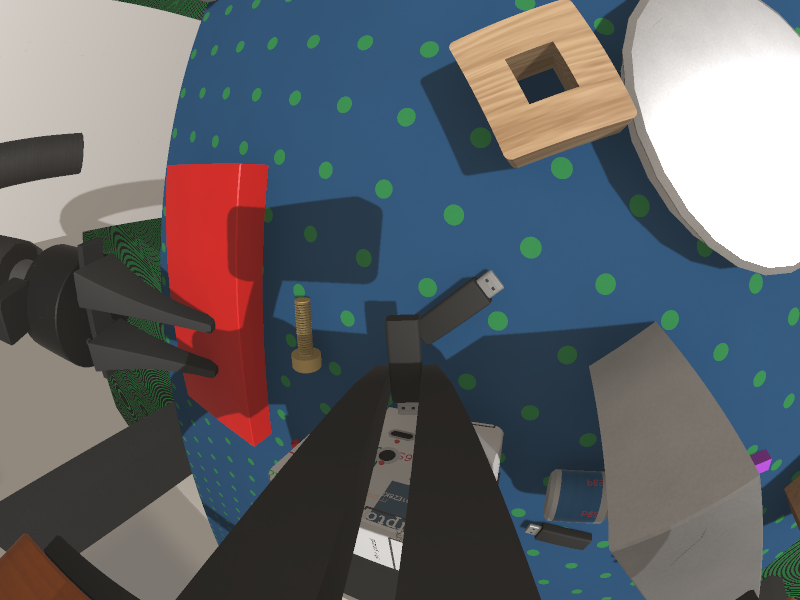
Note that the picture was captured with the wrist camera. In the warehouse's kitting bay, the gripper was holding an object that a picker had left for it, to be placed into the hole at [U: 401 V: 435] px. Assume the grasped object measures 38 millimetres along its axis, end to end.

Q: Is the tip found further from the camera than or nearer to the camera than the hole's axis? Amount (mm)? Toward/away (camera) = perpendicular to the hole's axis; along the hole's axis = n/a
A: 2.9 mm further
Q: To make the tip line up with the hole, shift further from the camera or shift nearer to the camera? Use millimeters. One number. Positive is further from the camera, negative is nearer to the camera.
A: -2.9
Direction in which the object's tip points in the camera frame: [0.07, 0.96, 0.26]
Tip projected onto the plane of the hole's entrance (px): (410, 429)
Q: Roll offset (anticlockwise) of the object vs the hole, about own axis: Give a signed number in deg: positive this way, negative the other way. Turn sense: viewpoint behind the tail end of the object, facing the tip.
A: 19
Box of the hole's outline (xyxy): [391, 431, 413, 439]
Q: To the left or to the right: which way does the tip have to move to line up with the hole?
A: Left
